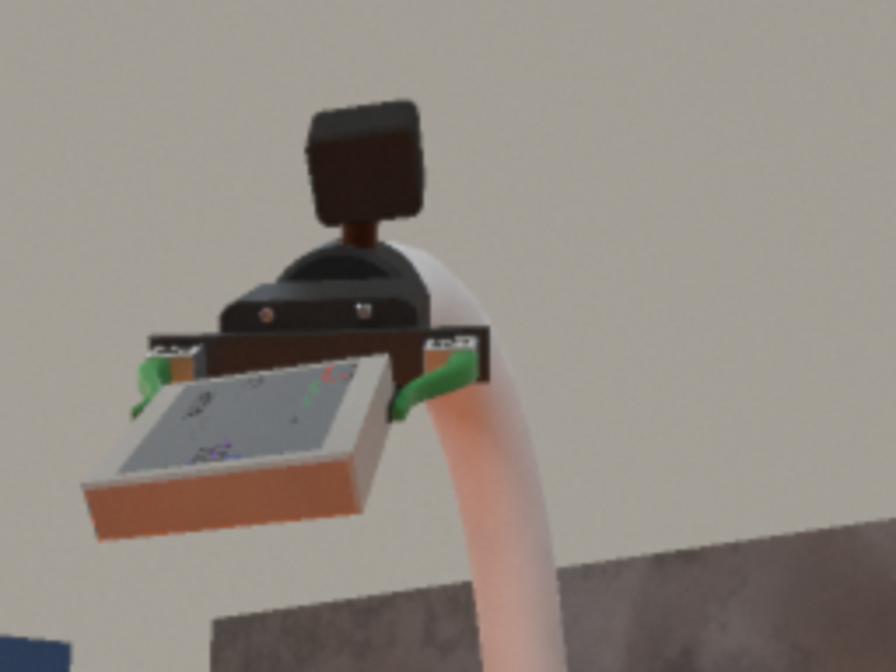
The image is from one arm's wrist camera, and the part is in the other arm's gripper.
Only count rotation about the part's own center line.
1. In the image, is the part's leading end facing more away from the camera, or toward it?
Toward

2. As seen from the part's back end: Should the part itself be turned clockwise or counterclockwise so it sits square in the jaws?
Counterclockwise

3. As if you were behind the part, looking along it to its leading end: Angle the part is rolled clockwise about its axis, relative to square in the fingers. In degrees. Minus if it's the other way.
7
